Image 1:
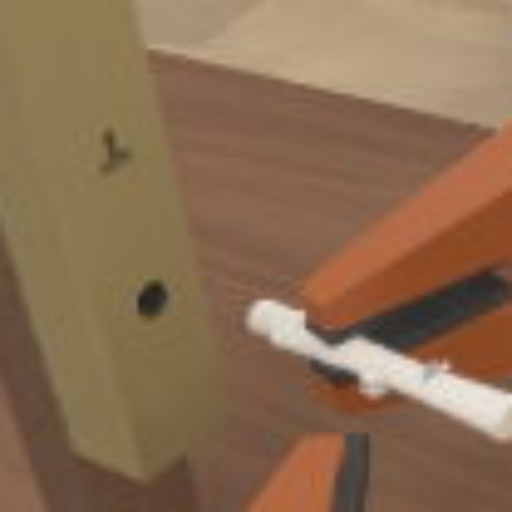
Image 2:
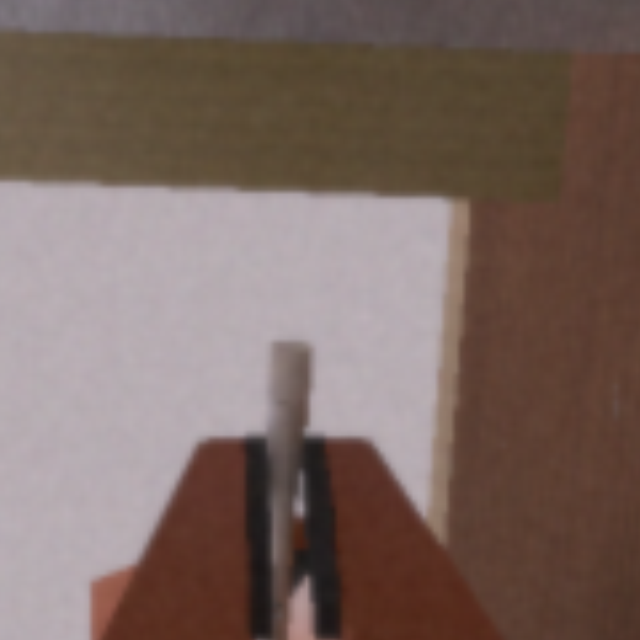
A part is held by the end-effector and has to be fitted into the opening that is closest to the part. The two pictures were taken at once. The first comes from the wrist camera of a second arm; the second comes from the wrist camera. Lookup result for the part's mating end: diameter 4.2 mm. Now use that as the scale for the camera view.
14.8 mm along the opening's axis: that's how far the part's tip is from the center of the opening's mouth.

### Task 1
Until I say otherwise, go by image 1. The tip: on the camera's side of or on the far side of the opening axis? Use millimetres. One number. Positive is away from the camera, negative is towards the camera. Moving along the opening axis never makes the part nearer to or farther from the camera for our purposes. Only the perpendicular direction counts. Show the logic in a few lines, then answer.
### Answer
Image 1: tip at [261, 316], opening at [152, 300]
Image 2: tip at [291, 345], opening at [298, 183]
Let g be the gap along the axis, d the offset away from image 1's camera, and s the offset downward in image 1
s ≈ -2.5 mm
In image 1 it looks 12.4 mm out along the axis: 0.72 g + 0.69 d + 0.01 s = 12.4
In image 2 it looks 15.1 mm out along the axis: 0.99 g + 0.07 d - 0.07 s = 15.1
Solving: g = 14.9 mm, d = 2.5 mm
So: +2.5
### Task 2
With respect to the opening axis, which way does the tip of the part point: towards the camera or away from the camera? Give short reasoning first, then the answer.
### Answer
If it were straight, the part would be seen about 50° from end-on
It's seen about 47° from end-on
Its rear end leans 50 - 47 = 3° towards the camera, so its tip points away from the camera
So: Away
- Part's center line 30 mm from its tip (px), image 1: [451, 394]
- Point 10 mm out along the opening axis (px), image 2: [292, 288]
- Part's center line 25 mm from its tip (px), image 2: [276, 589]
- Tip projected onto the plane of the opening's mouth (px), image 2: [299, 187]
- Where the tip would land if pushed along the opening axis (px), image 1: [173, 285]
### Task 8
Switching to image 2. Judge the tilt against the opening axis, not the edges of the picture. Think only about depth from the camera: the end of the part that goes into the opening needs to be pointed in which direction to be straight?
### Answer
Away from the camera
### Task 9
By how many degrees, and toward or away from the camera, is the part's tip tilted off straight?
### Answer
4 degrees, toward the camera.
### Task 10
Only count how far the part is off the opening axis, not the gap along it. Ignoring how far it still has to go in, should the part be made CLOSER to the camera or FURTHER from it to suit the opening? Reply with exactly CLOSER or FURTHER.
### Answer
FURTHER
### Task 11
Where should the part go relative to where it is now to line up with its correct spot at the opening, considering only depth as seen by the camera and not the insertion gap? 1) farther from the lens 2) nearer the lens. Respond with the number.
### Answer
1
